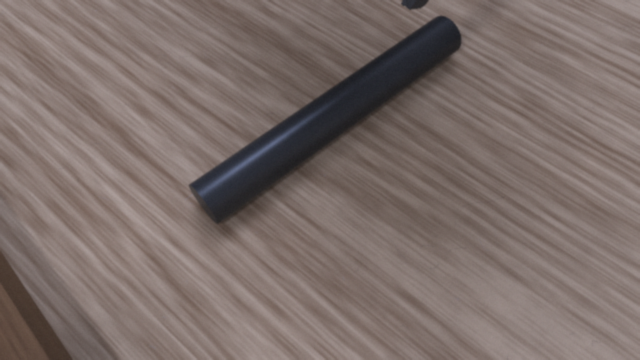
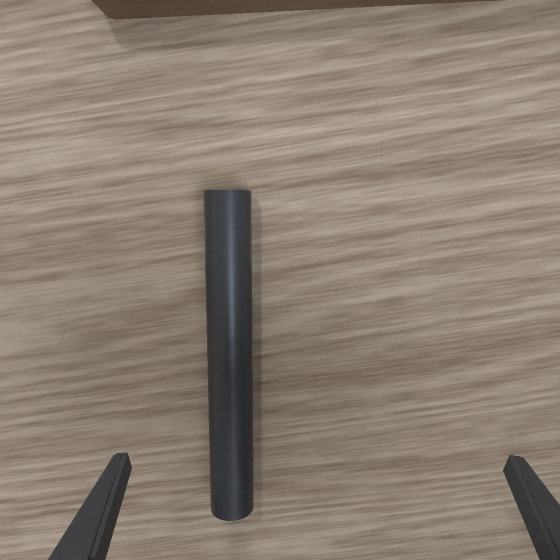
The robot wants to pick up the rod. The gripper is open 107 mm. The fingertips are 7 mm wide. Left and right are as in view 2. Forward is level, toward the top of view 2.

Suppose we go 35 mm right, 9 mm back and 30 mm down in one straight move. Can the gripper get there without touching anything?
Yes
